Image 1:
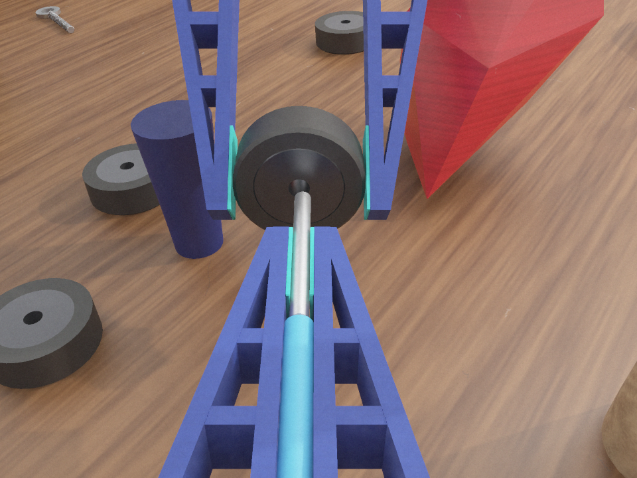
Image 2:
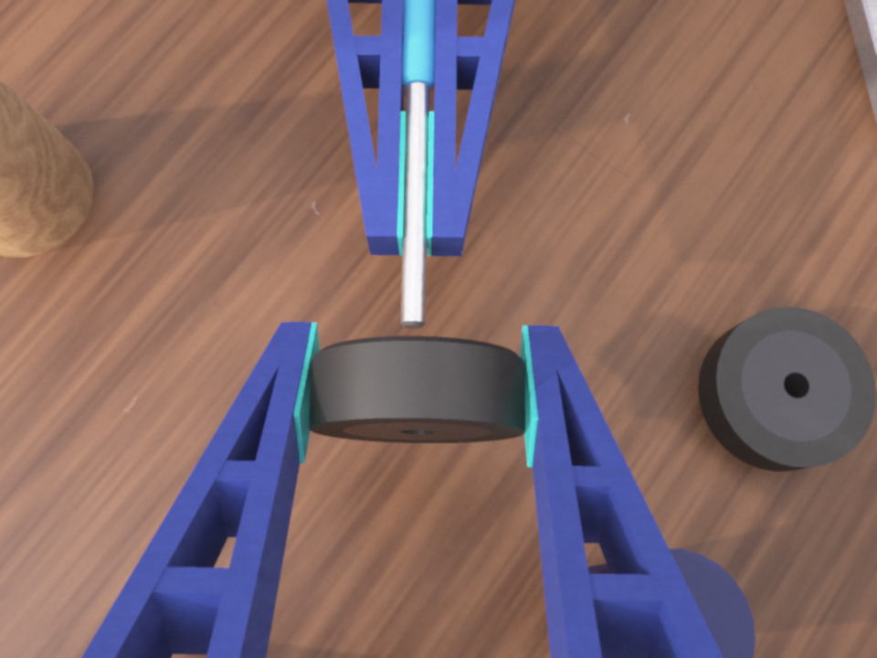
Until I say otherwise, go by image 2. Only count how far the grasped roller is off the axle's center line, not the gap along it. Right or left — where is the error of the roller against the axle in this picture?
Right
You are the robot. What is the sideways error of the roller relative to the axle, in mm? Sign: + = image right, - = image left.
+0.9 mm
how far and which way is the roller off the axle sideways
0.9 mm right
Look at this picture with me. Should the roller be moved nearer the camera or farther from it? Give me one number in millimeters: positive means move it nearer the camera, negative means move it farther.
+0.7 mm
